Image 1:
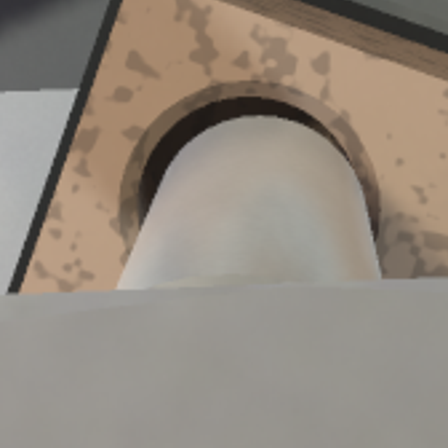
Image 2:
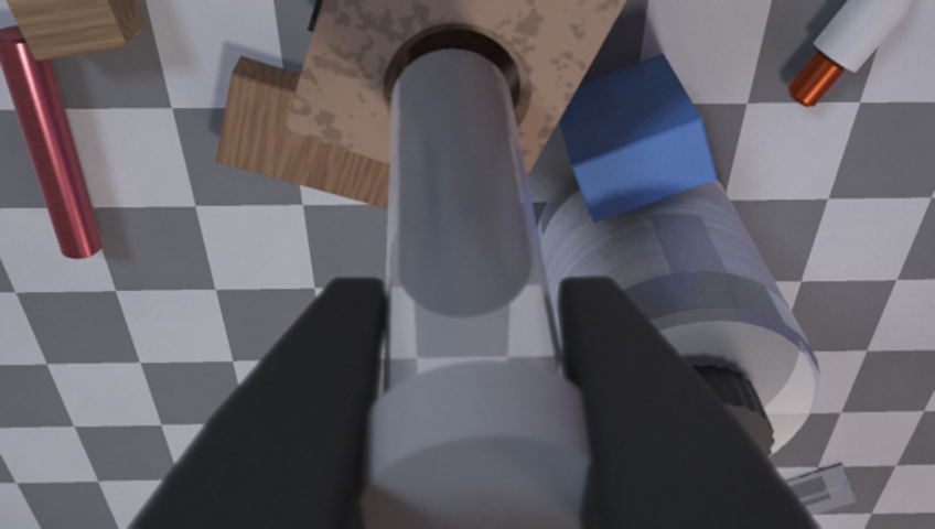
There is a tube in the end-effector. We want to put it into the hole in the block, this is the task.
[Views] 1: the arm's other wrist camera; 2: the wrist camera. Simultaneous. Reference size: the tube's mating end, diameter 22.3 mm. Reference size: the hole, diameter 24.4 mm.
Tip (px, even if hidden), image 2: [451, 102]
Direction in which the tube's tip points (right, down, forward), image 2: [-0.06, -0.66, 0.75]
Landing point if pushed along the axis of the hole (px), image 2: [451, 92]
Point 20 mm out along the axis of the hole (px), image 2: [455, 150]
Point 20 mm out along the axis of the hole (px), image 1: [254, 254]
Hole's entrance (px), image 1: [248, 209]

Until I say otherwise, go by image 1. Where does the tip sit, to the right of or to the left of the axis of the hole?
Right

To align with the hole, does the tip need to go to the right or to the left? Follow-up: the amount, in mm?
Left, 1.1 mm

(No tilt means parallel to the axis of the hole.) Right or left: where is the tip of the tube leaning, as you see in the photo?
right

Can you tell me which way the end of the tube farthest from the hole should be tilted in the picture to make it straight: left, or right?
Right
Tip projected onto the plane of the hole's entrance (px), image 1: [258, 211]
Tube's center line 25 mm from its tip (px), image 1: [254, 276]
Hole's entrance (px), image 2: [457, 93]
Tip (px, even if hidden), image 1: [259, 218]
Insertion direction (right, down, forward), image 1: [0.11, -0.17, 0.98]
